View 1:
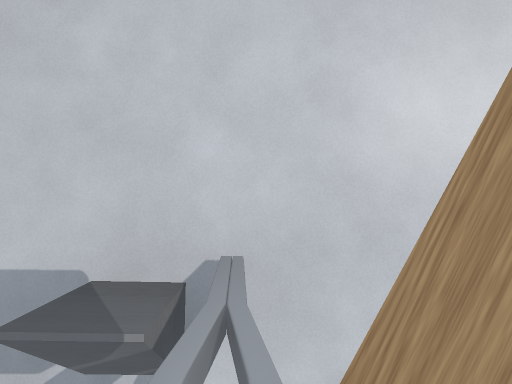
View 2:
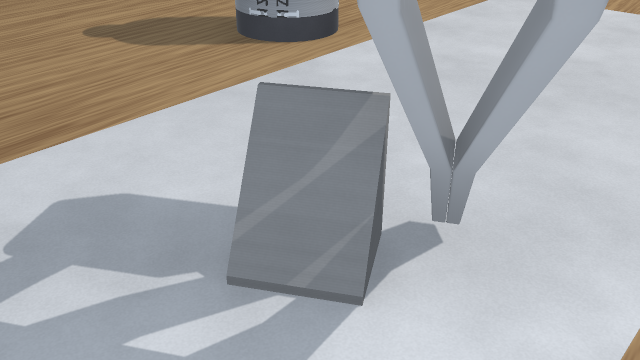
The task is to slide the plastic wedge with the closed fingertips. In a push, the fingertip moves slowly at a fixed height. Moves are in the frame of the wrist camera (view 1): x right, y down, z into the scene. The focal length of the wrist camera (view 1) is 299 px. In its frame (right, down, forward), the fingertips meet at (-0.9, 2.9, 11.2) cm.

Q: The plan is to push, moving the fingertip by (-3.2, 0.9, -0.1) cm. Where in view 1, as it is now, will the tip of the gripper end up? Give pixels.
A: (145, 293)

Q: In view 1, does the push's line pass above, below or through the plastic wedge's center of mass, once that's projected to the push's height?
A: Above it

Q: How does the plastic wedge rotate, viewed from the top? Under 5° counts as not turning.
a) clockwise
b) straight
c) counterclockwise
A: c
